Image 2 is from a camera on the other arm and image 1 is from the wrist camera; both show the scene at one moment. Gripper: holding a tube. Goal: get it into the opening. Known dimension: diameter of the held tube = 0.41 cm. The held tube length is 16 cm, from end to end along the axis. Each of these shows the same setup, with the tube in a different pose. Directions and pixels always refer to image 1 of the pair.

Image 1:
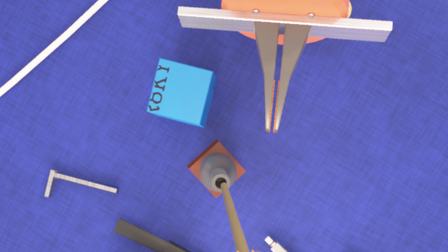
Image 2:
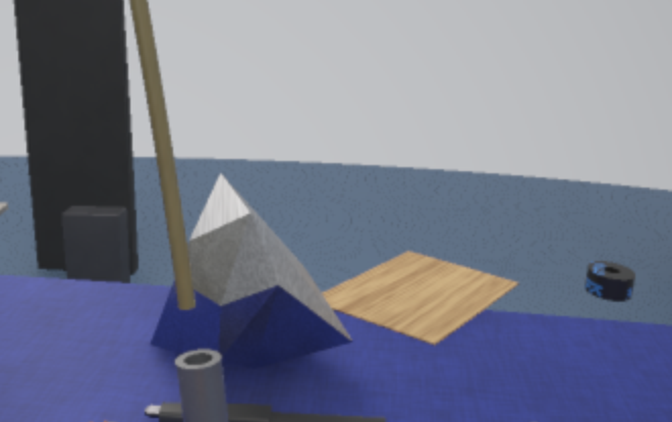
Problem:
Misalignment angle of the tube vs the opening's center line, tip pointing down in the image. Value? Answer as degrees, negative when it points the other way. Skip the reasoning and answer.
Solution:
-0.1

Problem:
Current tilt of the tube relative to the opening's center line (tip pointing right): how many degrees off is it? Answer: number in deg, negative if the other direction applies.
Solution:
0.0

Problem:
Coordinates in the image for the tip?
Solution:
(223, 185)

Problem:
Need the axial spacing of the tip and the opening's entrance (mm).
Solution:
14.3 mm

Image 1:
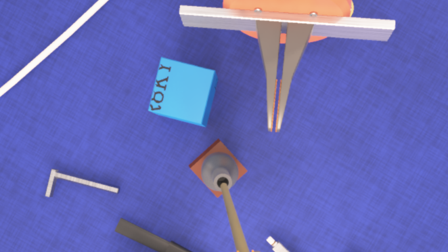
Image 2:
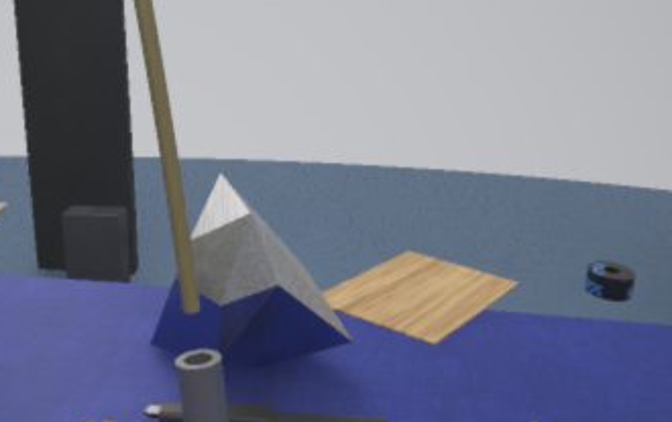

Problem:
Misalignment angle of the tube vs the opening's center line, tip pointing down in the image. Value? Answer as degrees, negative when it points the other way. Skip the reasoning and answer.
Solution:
0.0

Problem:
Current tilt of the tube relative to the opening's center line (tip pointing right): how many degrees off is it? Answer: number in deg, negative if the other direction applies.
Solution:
0.0

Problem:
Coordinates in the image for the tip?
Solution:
(223, 186)

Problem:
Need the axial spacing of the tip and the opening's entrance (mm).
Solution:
13.0 mm
